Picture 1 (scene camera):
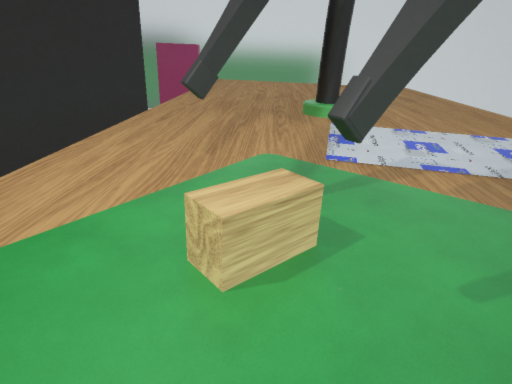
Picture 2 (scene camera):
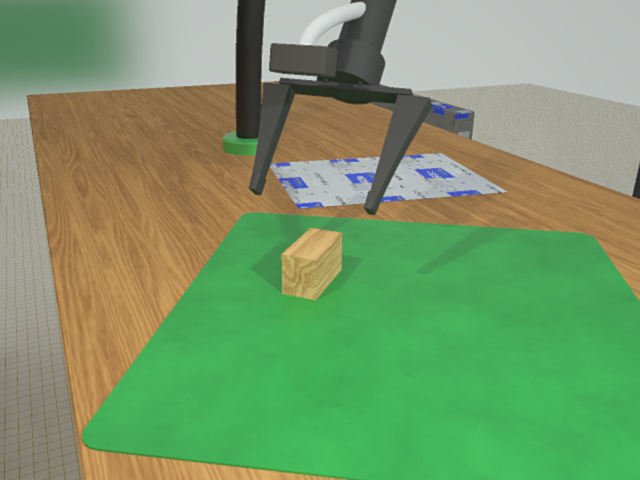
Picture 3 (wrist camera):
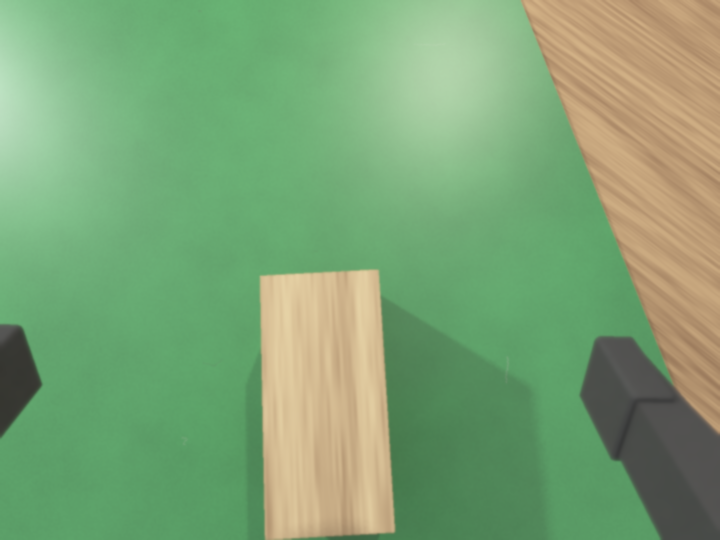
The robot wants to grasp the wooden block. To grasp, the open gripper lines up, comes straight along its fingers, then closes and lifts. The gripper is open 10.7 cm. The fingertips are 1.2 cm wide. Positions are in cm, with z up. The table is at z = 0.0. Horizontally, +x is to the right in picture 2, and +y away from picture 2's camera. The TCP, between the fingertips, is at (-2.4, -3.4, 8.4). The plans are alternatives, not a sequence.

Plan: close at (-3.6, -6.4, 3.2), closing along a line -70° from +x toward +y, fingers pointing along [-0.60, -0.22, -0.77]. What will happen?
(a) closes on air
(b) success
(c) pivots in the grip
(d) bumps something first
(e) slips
e

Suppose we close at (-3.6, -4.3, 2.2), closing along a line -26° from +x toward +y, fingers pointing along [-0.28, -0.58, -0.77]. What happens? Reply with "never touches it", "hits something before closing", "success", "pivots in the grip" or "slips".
success

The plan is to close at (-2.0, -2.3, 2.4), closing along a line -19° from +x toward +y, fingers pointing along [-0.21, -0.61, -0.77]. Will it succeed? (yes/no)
yes

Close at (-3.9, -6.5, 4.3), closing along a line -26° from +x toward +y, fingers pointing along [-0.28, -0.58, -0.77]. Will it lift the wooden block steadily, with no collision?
No.

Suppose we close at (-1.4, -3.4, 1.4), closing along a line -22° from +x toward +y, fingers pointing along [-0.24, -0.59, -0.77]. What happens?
It's held firmly, and lifts cleanly.
